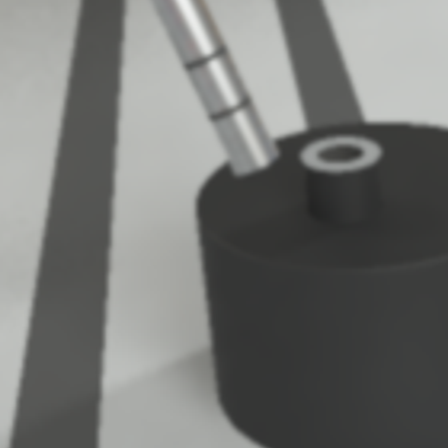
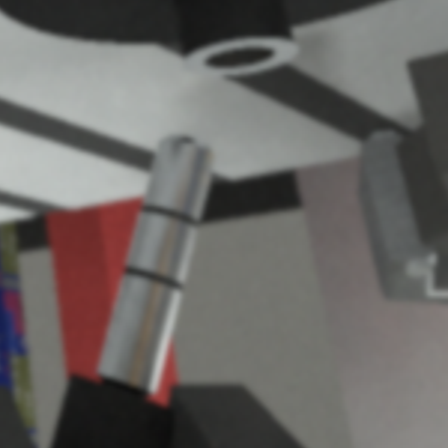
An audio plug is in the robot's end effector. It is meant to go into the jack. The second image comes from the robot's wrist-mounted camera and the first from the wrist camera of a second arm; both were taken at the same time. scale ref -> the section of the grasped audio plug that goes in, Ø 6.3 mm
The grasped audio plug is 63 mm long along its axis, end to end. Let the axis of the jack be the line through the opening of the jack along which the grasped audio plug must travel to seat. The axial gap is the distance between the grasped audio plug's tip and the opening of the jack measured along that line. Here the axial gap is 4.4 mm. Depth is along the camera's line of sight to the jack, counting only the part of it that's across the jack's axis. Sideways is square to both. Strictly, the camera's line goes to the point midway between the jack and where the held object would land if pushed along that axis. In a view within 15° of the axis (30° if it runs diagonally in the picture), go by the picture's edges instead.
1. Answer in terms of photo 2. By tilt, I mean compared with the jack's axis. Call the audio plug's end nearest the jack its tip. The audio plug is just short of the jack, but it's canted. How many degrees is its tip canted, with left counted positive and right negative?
-22°
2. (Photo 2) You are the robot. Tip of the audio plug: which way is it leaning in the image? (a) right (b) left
a
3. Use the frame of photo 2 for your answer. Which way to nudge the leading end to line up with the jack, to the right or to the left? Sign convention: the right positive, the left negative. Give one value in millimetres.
7
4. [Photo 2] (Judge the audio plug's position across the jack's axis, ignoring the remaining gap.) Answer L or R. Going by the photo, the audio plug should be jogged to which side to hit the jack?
R
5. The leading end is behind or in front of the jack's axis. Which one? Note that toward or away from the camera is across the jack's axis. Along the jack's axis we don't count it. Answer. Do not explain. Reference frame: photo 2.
Behind
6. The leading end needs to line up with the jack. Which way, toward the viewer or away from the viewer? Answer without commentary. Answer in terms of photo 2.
Toward
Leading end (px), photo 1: [259, 169]
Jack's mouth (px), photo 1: [340, 154]
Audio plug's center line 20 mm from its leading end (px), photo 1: [194, 35]
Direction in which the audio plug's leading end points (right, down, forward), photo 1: [0.41, 0.87, 0.27]
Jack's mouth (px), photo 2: [239, 57]
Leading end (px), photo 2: [188, 141]
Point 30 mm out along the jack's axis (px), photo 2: [297, 352]
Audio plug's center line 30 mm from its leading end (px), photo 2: [123, 391]
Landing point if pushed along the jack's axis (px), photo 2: [182, 106]
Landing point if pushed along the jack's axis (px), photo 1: [262, 198]
